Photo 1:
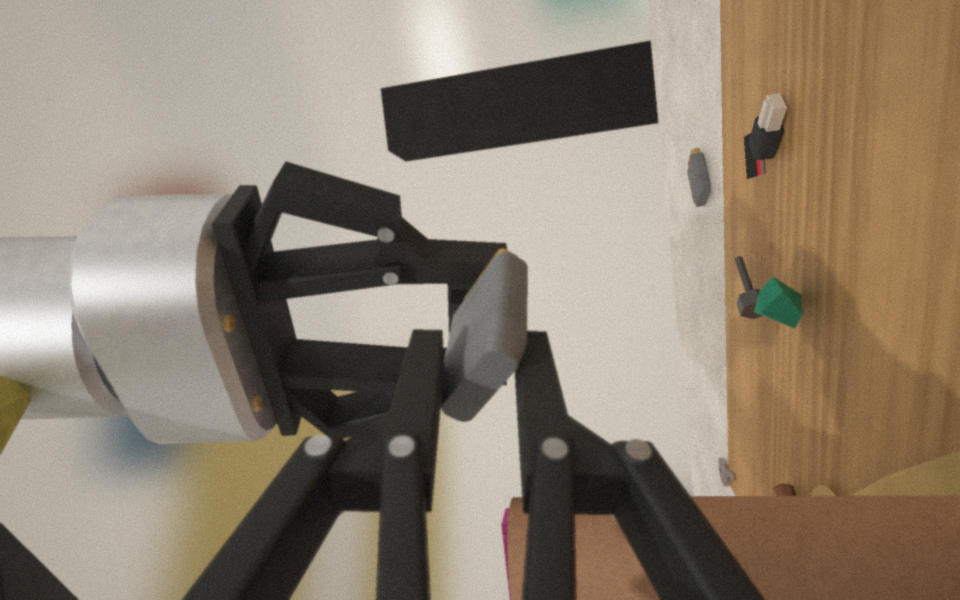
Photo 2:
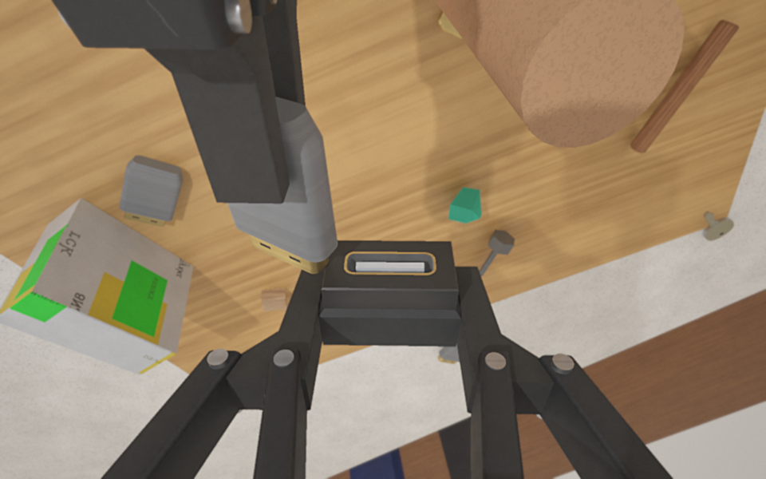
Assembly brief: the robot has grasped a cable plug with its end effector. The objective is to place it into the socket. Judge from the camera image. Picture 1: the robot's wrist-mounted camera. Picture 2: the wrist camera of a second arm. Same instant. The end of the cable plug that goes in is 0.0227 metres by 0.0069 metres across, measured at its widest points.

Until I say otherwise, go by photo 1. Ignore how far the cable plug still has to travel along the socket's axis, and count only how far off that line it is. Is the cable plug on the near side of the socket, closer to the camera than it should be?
Yes
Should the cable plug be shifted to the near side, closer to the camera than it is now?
No
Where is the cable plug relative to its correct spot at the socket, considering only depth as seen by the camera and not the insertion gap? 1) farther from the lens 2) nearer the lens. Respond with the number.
2
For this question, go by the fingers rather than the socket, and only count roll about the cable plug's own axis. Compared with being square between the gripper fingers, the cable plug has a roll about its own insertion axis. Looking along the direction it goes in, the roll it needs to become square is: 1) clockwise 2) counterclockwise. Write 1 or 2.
2
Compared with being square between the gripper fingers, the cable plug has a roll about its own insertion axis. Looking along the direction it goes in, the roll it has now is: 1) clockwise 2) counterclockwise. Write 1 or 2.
1
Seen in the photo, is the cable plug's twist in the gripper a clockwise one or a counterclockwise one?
It's a clockwise twist.
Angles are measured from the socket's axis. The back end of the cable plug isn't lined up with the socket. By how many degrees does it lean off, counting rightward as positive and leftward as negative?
-3°
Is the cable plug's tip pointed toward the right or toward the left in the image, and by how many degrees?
Toward the right, 3°
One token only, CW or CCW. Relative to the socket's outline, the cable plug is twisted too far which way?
CW
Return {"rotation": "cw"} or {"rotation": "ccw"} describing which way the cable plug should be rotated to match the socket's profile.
{"rotation": "ccw"}
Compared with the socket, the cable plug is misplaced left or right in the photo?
Right
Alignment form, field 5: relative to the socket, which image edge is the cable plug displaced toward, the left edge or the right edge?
Right edge
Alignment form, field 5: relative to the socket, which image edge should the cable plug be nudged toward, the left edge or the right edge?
Left edge
